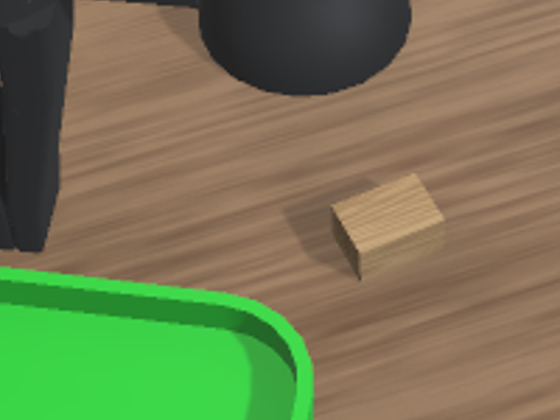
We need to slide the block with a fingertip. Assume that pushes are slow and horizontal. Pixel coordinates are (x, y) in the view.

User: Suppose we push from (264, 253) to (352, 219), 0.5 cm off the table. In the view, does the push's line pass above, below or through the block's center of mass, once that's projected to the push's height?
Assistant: Above it

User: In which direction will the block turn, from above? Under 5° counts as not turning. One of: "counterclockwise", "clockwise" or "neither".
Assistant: clockwise
